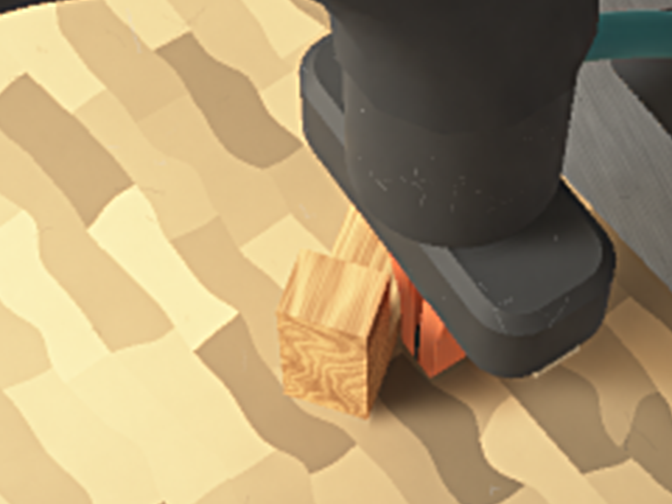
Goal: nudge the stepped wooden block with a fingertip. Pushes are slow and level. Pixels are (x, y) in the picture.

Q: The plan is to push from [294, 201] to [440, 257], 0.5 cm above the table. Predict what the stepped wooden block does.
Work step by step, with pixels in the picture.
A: In the picture, it goes mostly right.
The center of mass is at [350, 311]. Projected to the push's height, it's at [350, 335].
The push's line passes above the center of mass.
Pushing right, above the center of mass, turns it clockwise.
Answer: It slides, and turns clockwise by about 50° (seen from above).
